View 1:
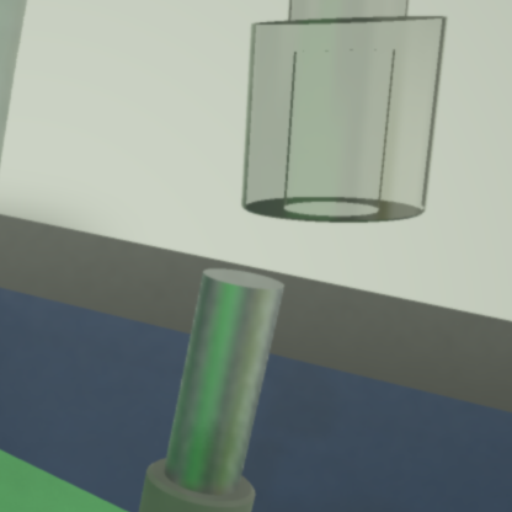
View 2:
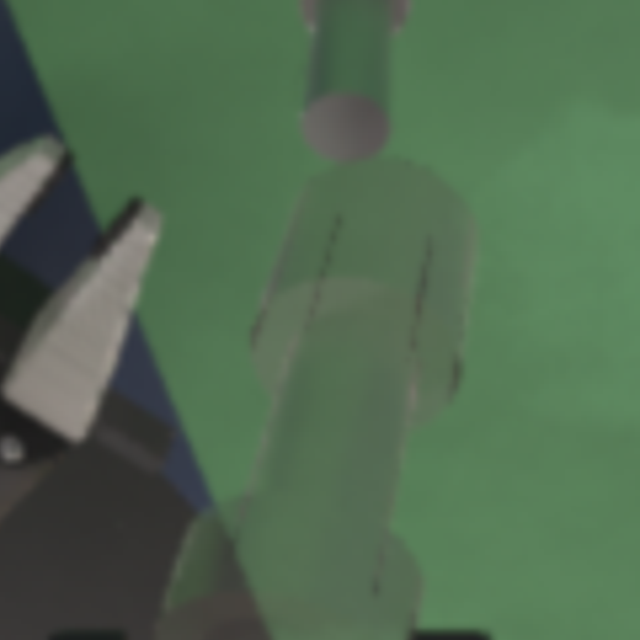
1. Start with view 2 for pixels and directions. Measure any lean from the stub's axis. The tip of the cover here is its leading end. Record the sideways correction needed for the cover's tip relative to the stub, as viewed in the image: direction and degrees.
Left, 6.9°

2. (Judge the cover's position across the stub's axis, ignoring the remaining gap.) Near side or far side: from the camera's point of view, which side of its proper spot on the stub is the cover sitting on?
Far side

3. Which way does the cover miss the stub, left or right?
right

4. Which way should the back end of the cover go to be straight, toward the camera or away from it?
Away from the camera, by 5.2°.

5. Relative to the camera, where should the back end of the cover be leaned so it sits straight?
Away from the camera

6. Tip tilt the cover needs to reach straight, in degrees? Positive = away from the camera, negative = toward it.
-5.2°
